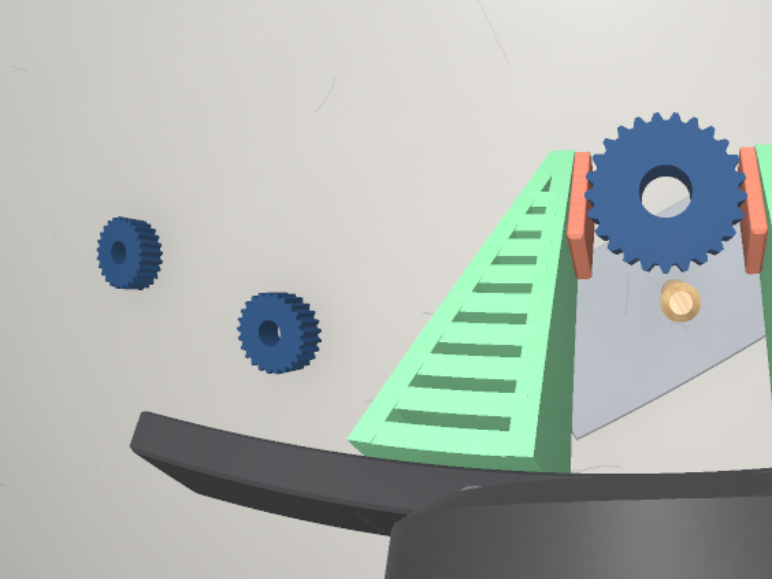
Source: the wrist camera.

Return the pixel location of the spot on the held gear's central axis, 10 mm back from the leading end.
(665, 191)
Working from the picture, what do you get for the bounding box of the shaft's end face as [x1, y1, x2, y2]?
[669, 291, 692, 314]
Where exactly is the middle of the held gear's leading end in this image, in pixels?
(666, 200)
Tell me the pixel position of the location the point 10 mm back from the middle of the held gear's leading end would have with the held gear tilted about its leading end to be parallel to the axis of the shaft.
(666, 192)
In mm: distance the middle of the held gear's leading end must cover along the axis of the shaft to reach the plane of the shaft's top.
Hard to tell when looking along the axis: roughly 0 to 6 mm. A look from the side would help.
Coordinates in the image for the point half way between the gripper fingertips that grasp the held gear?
(665, 171)
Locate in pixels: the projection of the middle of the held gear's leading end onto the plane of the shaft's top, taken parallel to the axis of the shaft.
(665, 202)
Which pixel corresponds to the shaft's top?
(681, 303)
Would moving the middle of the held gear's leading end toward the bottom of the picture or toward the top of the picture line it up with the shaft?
Down
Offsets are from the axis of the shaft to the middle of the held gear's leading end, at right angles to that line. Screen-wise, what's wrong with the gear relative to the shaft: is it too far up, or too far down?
It's too far up on the screen.
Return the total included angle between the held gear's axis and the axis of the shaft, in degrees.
1°
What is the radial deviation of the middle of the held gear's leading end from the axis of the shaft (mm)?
15.9 mm
